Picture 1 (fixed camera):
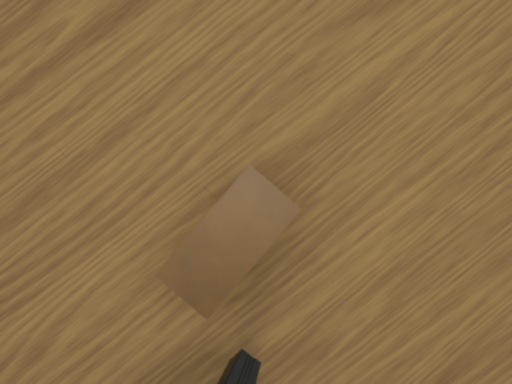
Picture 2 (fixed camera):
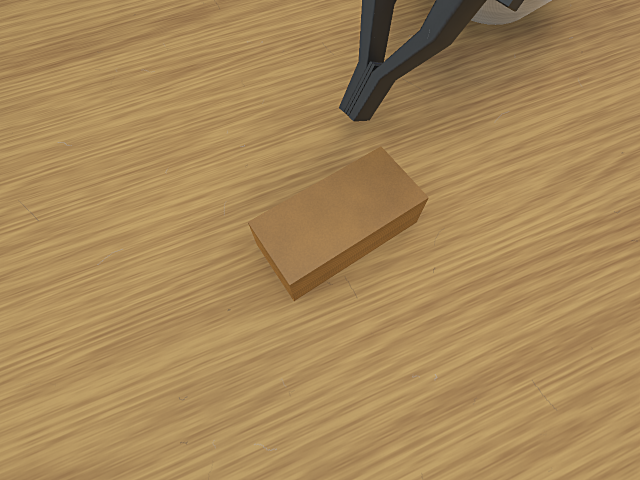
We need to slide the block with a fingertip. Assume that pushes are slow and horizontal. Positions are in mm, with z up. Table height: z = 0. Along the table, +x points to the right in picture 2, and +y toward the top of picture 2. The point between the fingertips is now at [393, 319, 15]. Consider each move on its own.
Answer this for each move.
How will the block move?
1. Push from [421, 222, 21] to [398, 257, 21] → It slides, and turns counterclockwise by about 30° (seen from above).
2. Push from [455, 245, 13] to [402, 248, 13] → It slides, and turns counterclockwise by about 20° (seen from above).
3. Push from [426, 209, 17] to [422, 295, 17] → It slides, and turns counterclockwise by about 30° (seen from above).
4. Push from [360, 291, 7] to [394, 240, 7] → It slides, and turns clockwise by about 30° (seen from above).
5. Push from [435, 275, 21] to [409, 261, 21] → It slides along with almost no turn.
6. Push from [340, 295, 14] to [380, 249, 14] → It slides along with almost no turn.
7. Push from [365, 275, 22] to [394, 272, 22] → It slides, and turns clockwise by about 15° (seen from above).
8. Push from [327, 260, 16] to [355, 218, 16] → It slides, and turns counterclockwise by about 40° (seen from above).
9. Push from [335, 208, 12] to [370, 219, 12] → It slides, and turns counterclockwise by about 15° (seen from above).
